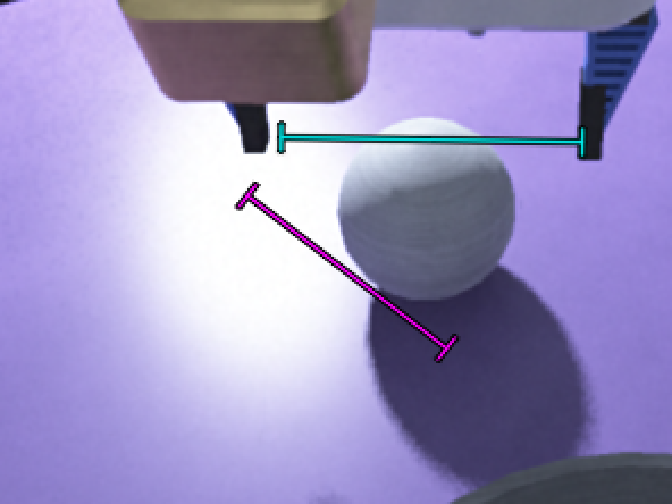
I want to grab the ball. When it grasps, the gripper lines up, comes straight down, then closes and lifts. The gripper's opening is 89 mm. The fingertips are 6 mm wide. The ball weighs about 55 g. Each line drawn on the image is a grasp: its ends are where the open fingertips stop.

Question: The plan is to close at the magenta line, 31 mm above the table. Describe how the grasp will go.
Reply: The fingers miss it, and close on air.
